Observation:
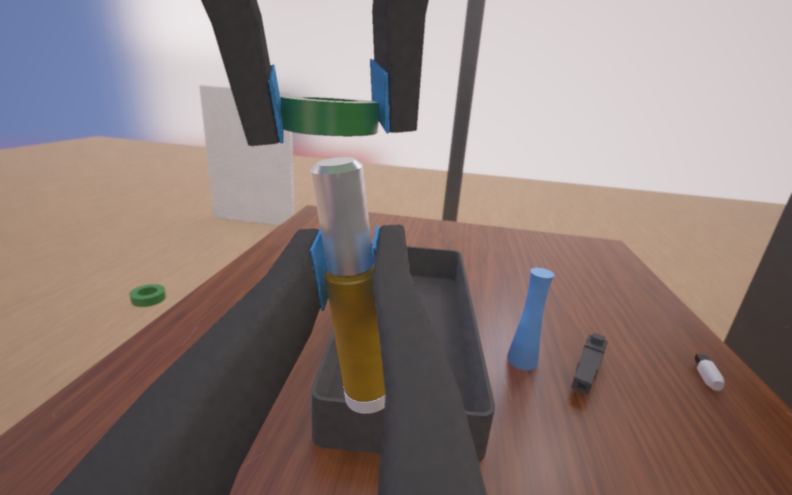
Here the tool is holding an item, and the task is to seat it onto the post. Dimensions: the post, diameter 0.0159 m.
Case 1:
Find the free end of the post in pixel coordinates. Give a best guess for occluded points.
(335, 161)
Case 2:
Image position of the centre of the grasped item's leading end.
(330, 130)
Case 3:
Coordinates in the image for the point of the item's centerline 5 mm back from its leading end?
(330, 113)
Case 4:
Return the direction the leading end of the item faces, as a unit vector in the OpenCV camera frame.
[-0.06, 0.92, 0.37]
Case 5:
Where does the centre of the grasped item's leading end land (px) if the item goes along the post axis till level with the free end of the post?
(335, 160)
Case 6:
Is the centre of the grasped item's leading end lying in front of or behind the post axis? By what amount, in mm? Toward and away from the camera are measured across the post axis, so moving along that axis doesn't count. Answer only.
behind, 2 mm
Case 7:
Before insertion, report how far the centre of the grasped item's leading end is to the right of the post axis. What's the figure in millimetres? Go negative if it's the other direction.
0
